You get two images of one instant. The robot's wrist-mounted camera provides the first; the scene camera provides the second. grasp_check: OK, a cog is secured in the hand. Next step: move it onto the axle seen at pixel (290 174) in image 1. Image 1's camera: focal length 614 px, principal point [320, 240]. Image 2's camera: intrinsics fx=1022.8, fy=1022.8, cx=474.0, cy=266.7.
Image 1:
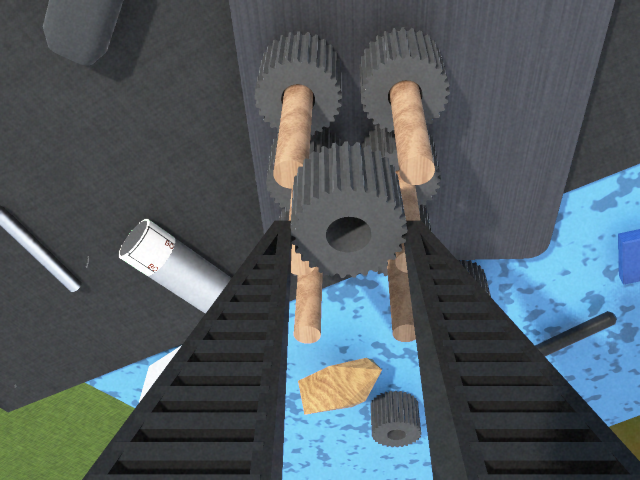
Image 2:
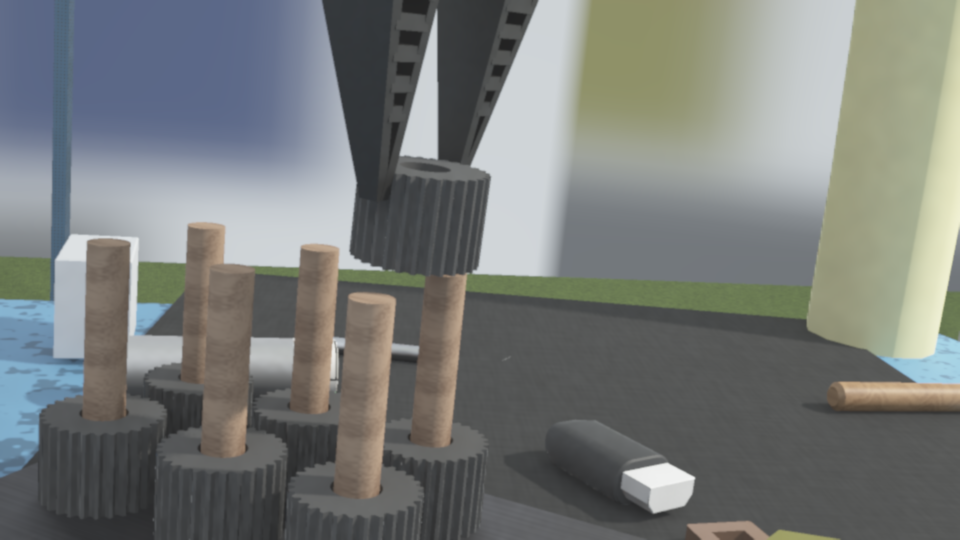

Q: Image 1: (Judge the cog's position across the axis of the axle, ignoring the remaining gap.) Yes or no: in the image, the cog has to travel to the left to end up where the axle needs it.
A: Yes
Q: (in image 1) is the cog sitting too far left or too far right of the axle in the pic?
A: too far right
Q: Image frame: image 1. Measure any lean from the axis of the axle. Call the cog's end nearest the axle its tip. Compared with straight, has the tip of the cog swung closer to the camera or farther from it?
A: farther
